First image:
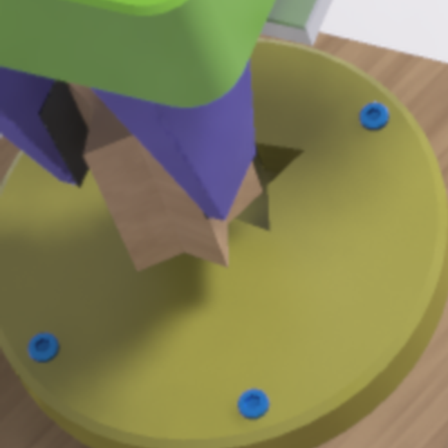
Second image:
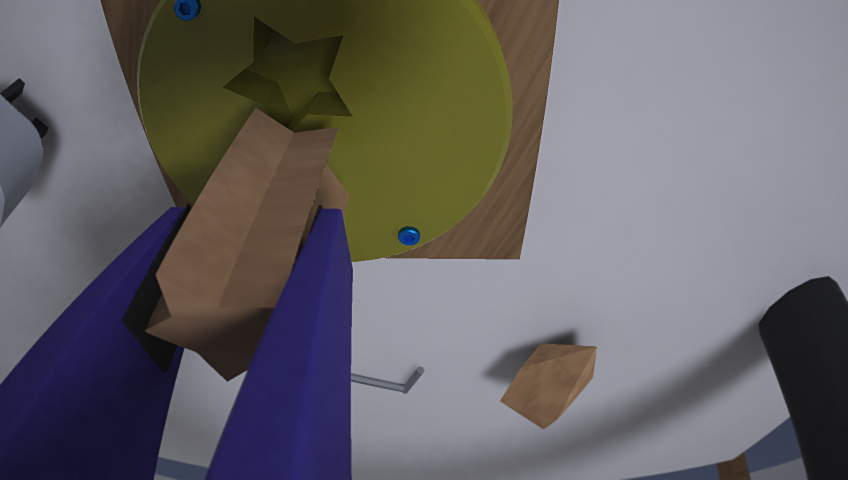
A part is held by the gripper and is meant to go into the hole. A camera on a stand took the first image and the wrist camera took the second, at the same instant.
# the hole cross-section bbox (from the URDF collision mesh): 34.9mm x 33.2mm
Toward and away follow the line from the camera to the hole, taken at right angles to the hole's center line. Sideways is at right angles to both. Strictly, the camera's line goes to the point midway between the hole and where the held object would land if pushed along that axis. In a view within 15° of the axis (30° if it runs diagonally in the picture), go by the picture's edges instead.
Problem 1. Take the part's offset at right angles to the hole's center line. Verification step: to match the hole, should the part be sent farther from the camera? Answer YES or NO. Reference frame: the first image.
YES
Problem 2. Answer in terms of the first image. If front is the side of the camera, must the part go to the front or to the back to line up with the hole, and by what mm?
To the back, 12.8 mm.
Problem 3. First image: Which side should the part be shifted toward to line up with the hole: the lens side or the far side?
the far side
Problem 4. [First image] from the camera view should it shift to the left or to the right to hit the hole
to the right
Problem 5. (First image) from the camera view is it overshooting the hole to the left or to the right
to the left
